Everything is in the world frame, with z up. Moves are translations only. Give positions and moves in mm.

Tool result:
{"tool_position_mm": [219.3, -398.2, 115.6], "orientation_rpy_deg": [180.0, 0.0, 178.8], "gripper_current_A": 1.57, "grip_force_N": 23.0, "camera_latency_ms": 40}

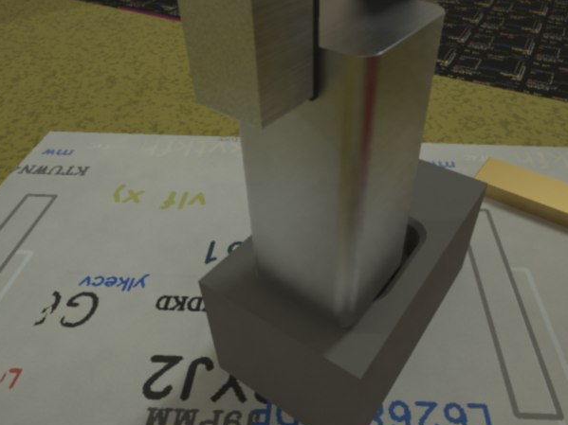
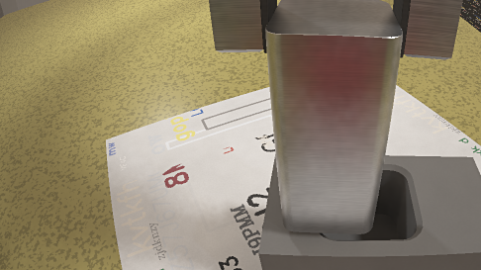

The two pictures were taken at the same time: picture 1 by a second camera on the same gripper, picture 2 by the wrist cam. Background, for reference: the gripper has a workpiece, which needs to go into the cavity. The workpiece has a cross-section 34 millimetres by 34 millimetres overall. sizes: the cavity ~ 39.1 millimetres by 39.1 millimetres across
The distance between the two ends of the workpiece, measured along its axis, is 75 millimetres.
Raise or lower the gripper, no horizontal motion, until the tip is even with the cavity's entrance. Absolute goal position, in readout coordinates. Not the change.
[219.3, -398.2, 113.3]
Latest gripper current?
1.57 A
